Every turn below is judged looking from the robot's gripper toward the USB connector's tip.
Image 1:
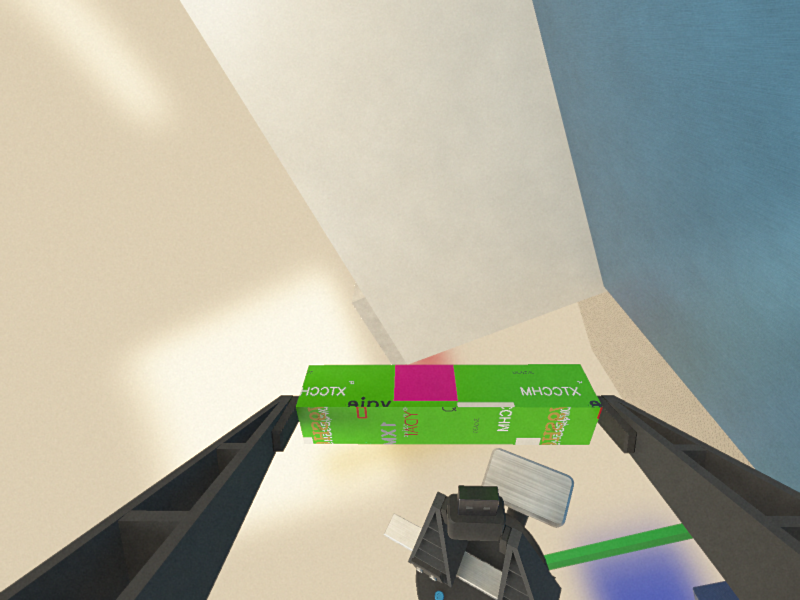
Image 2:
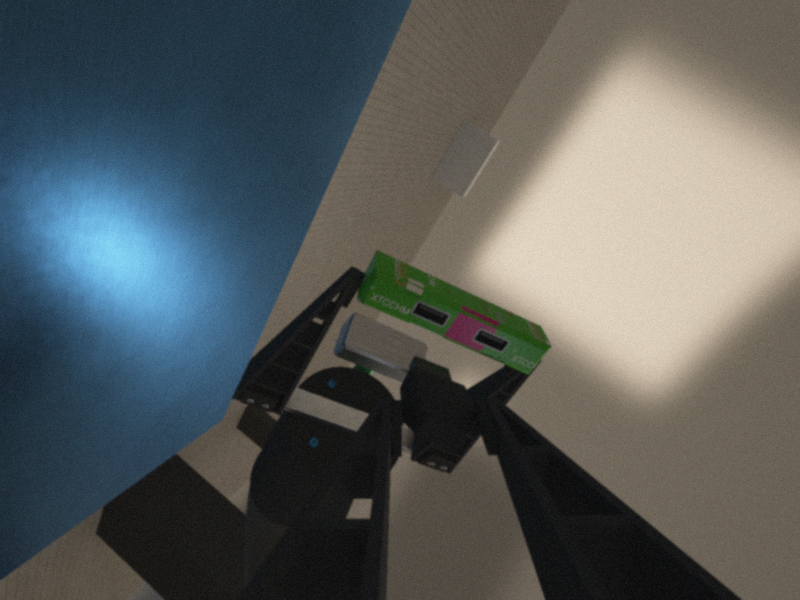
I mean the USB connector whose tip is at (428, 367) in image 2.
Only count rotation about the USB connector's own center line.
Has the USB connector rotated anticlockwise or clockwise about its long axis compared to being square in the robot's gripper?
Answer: clockwise
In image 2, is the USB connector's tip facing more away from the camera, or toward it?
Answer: away
